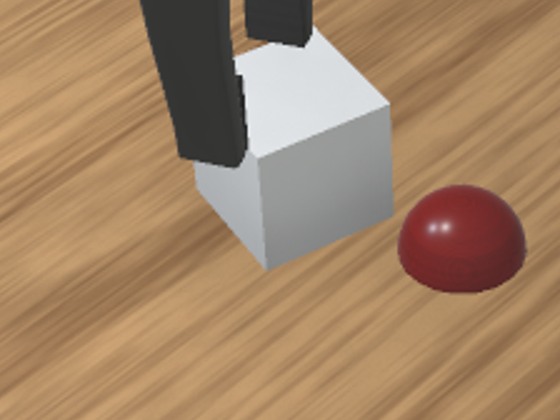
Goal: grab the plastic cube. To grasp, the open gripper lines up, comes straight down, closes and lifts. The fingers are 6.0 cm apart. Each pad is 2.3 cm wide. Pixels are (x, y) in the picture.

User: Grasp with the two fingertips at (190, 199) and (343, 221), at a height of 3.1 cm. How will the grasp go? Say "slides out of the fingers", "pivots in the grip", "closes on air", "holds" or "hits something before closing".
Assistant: slides out of the fingers
